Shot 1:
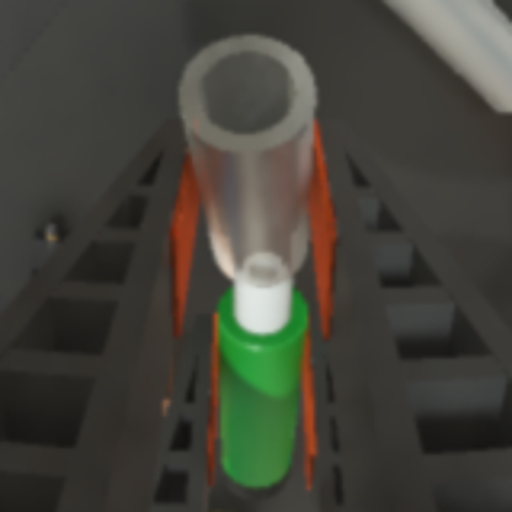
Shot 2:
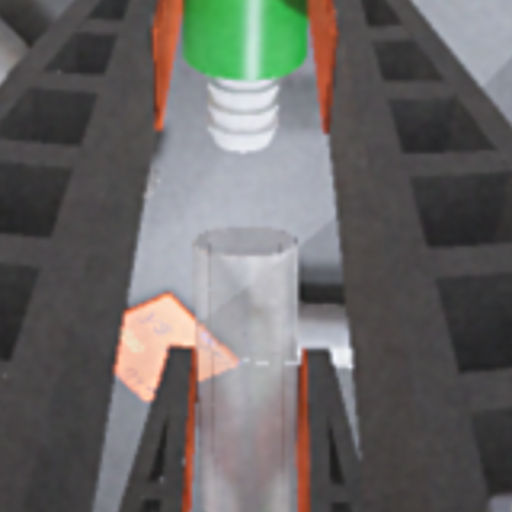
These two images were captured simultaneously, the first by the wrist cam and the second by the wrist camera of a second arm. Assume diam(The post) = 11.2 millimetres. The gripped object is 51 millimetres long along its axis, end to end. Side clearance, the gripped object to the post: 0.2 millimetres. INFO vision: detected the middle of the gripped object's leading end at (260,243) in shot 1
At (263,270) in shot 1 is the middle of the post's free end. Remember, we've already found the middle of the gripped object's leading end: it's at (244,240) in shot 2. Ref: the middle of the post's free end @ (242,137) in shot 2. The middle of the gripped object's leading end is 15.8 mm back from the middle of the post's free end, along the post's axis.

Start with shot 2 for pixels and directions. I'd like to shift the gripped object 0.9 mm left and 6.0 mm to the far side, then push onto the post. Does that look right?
Not yet. Swing the gripped object's back end 3 degrees left and 18 degrees to the far side, pivoting on its leading end. Then make that move, and guide it straight on.
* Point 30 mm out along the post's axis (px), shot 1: (267,161)
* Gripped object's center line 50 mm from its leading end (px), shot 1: (247,97)
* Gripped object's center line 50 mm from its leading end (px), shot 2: (249,495)
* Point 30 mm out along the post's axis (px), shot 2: (237,284)
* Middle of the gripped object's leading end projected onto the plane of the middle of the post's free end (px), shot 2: (247,156)
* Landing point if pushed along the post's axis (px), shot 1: (259,295)
